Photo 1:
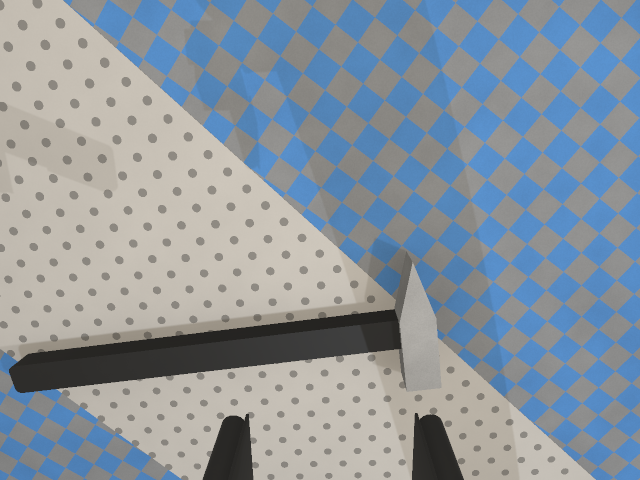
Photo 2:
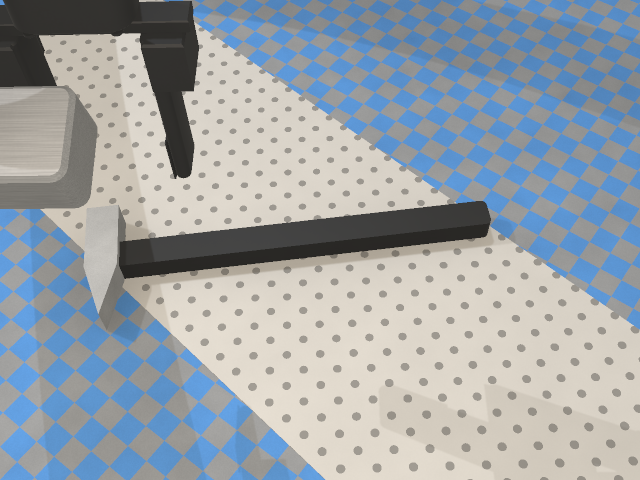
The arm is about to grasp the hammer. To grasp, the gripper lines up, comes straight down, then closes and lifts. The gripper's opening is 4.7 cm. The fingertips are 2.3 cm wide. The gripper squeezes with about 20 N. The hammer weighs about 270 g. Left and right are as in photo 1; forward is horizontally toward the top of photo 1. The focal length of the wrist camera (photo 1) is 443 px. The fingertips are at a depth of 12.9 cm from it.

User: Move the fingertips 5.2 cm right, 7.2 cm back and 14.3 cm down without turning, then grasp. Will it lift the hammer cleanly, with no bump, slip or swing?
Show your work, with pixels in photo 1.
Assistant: Open fingertips: [373, 382] and [446, 381]
Their height above the table: 0.8 cm
Way in: clear.
The fingers overlap it by 1.4 cm from their tips.
Width at the pads: 2.1 cm
Once gripped, the pads press on it head-on.
Weight: about 270 g
Center of mass: [380, 335], 3.8 cm horizontally from the middle of where it's gripped
The pads can hold that.
Answer: Yes.

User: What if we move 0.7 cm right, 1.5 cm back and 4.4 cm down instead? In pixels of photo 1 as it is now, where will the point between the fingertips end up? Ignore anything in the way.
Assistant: [347, 398]

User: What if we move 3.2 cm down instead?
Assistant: [331, 383]

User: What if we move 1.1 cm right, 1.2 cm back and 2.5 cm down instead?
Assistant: [363, 426]
